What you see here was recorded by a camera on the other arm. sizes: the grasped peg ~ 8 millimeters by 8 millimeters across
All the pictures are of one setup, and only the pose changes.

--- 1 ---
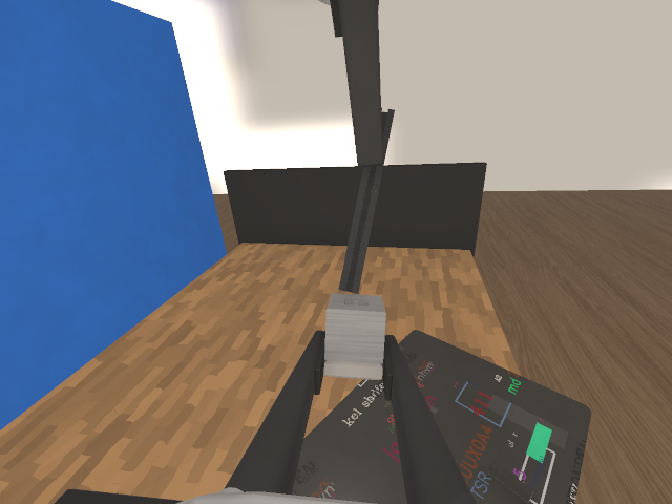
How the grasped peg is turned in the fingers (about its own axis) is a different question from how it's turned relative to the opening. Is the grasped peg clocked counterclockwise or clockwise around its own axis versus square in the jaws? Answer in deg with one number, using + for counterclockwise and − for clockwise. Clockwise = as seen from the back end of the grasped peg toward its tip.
-1
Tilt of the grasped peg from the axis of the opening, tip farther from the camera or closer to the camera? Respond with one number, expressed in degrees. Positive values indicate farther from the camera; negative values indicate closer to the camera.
-14
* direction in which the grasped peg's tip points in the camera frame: [-0.20, 0.97, -0.09]

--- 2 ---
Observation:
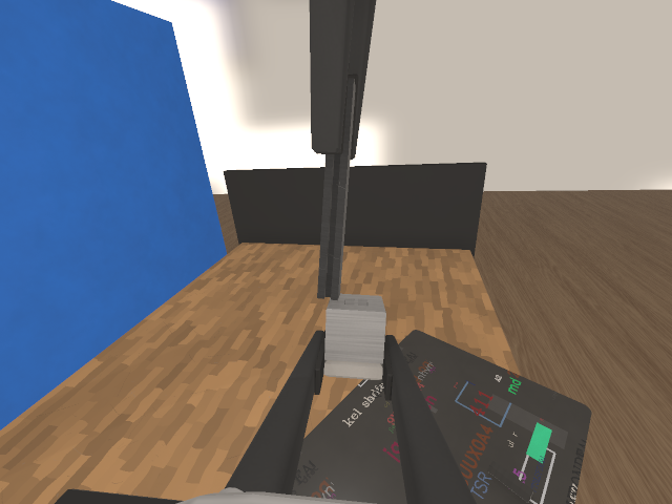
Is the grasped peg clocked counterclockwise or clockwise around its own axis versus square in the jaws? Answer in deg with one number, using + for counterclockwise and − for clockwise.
13
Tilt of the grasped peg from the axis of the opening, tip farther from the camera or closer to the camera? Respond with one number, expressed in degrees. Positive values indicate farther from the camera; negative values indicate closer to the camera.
2
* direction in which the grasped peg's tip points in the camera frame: [-0.07, 0.98, 0.17]

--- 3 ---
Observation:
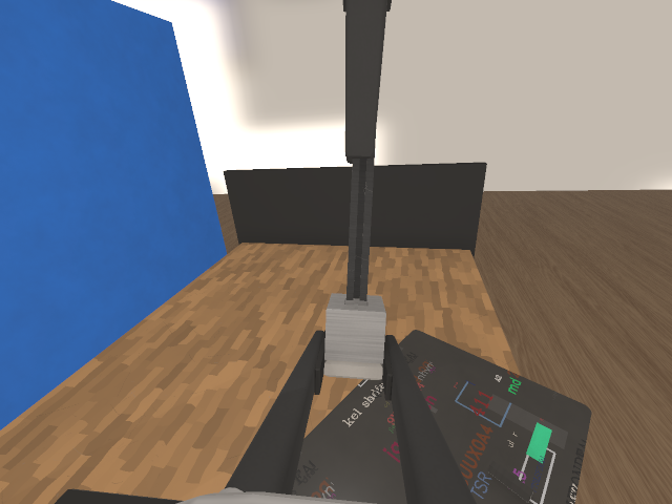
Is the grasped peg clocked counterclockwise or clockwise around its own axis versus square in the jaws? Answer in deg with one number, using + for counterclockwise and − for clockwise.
0
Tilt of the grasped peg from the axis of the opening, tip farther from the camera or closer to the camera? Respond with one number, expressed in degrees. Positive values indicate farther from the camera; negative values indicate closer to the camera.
0
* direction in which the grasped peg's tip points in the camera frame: [-0.04, 0.99, 0.14]

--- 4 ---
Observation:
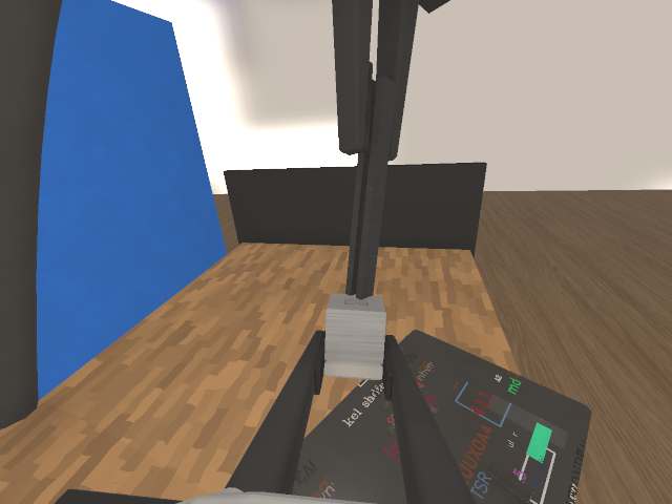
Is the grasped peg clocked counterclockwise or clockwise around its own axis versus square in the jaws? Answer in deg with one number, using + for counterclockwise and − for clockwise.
10
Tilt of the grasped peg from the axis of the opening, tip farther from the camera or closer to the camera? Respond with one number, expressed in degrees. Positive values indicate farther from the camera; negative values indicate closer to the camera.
4
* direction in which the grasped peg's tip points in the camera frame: [-0.08, 0.97, 0.22]

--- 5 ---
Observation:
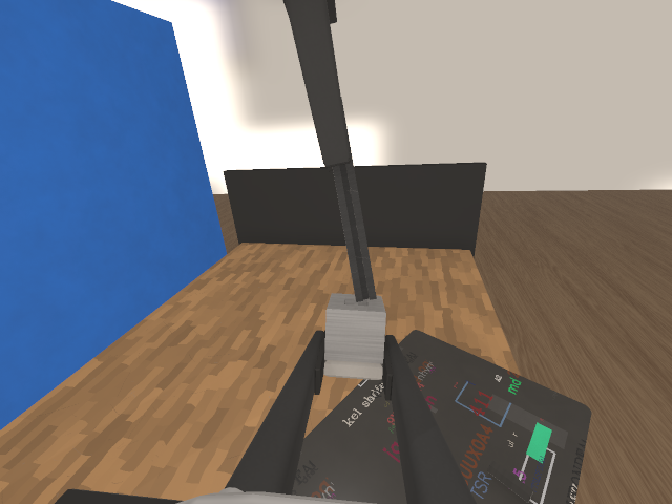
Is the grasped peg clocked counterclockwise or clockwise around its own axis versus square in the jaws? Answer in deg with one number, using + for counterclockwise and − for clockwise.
4
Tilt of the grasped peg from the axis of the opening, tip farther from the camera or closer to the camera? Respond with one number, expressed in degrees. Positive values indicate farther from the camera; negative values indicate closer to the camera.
-5
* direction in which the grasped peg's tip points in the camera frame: [0.17, 0.98, 0.02]

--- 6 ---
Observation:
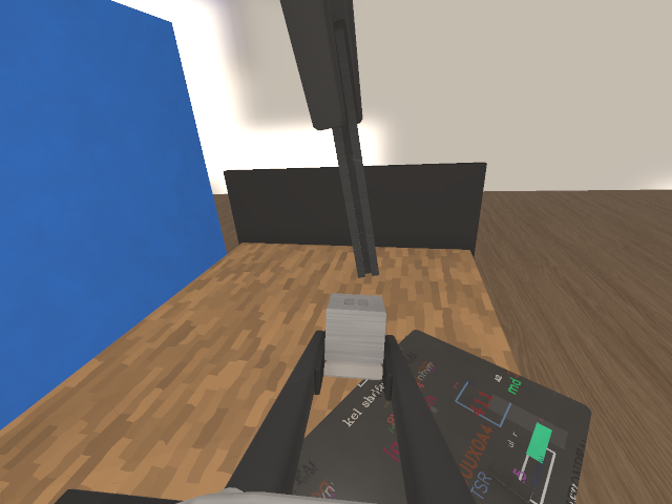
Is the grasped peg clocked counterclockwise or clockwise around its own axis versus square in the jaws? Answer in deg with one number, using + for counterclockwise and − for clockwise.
20
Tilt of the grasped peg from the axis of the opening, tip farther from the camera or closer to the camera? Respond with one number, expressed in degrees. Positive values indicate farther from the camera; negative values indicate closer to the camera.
14
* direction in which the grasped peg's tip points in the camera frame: [0.18, 0.92, 0.35]

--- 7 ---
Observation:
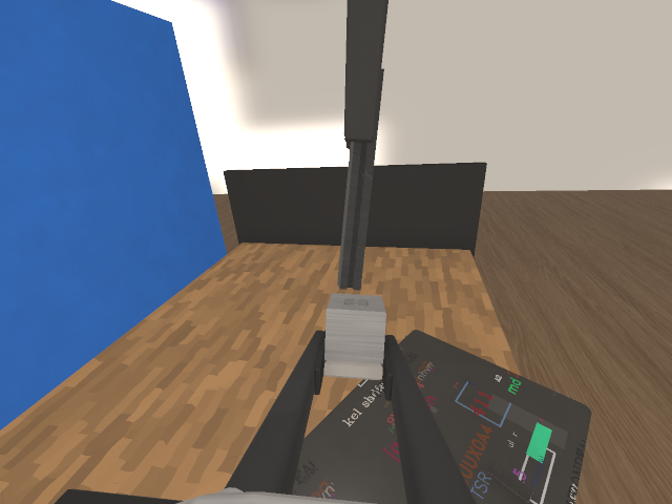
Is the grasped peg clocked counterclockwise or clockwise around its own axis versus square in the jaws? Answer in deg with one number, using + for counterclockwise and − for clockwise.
11
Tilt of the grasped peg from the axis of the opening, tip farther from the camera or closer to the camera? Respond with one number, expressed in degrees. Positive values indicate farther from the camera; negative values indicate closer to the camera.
0
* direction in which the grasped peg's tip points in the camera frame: [-0.09, 0.99, 0.14]

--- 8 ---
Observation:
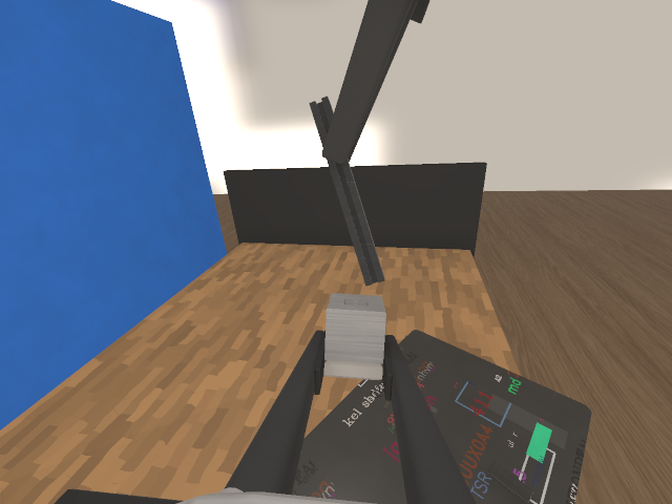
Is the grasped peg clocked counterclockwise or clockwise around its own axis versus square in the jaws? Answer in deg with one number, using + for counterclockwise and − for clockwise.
0
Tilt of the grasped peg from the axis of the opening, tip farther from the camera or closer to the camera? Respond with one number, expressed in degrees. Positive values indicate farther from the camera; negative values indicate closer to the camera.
-6
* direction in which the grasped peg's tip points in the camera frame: [0.30, 0.95, 0.00]
